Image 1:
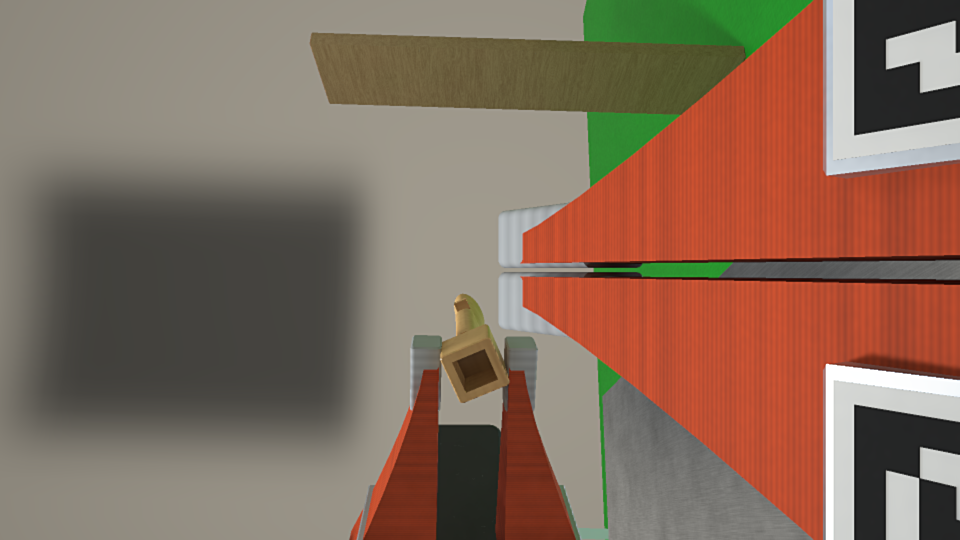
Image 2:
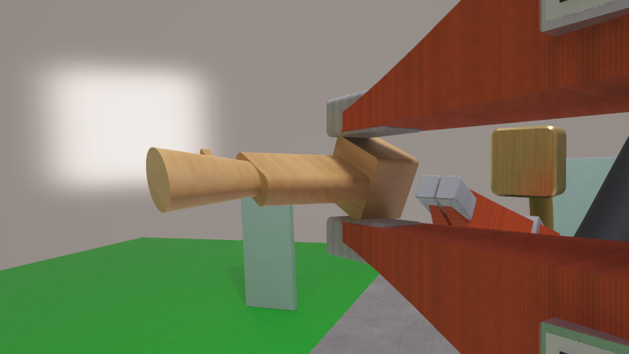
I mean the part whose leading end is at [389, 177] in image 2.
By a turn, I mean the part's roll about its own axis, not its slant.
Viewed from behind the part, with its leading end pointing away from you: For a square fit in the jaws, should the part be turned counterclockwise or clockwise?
counterclockwise
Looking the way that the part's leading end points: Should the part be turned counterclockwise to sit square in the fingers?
yes
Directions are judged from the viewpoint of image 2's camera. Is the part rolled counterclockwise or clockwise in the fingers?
clockwise
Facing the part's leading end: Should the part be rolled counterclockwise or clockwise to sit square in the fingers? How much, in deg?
25 degrees clockwise
